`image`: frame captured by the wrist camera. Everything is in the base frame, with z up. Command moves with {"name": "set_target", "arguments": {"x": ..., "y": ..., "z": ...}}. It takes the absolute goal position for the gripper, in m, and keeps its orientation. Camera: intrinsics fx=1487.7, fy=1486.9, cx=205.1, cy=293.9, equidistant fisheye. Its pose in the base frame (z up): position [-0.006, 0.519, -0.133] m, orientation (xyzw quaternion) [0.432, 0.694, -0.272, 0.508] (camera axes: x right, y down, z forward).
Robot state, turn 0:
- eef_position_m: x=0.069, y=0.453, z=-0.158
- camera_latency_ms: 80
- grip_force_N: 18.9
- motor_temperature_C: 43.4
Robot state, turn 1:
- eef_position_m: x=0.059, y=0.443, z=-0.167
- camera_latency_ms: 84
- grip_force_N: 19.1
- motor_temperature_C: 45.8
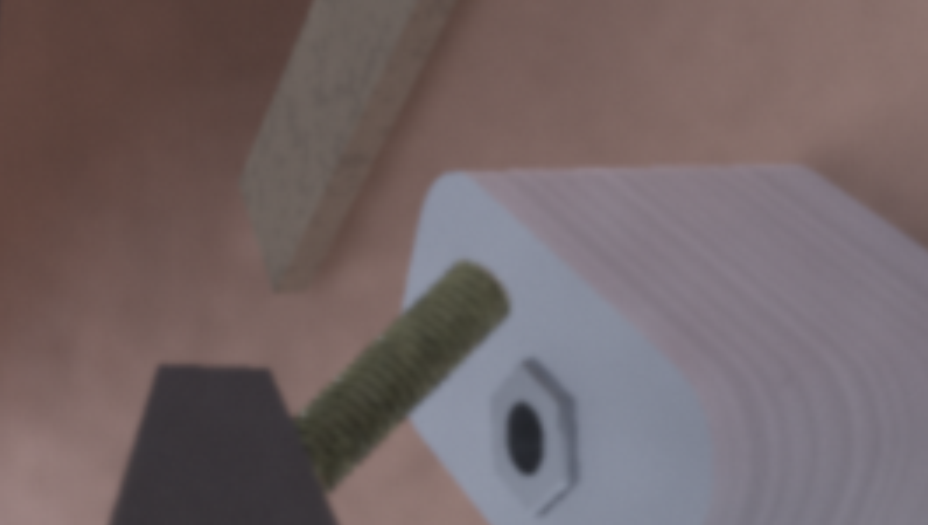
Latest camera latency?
84 ms
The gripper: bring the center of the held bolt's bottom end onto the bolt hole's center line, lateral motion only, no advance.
{"name": "set_target", "arguments": {"x": 0.076, "y": 0.440, "z": -0.167}}
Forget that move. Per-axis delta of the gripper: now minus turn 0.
x=-0.010, y=-0.010, z=-0.009
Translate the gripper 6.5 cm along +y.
{"name": "set_target", "arguments": {"x": 0.059, "y": 0.508, "z": -0.167}}
